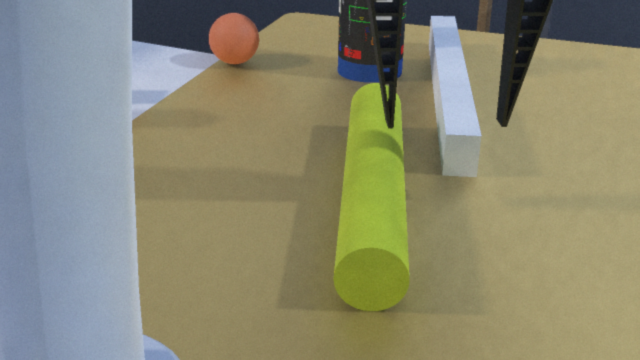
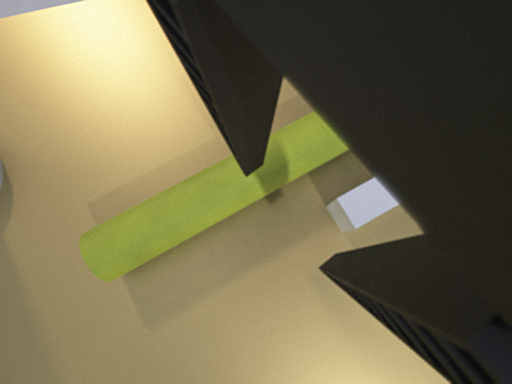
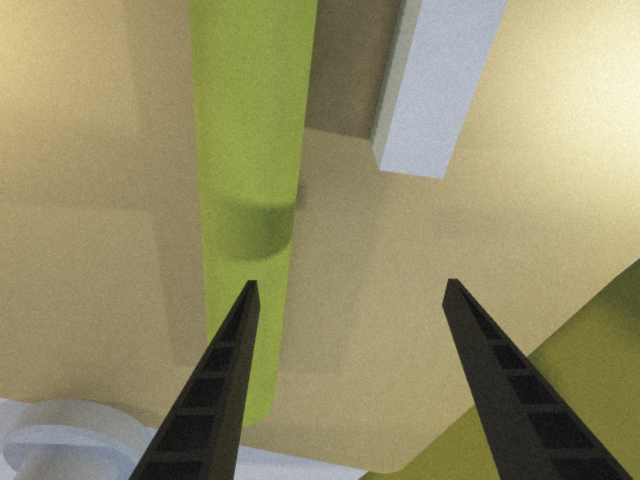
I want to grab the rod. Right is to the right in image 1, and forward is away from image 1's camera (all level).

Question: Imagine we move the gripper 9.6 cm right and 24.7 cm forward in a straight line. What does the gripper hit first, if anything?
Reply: Nothing
